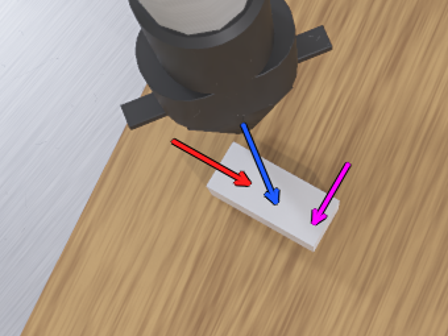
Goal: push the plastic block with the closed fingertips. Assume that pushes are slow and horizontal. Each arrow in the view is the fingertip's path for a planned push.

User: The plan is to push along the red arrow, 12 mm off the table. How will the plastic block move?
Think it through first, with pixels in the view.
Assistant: The push goes from [173, 141] to [248, 183].
In the view, it goes mostly right.
The center of mass is at [274, 197].
The push's line passes through the center of mass.
Pushing right, through the center of mass, slides it with almost no turn.
Answer: It slides along with almost no turn.
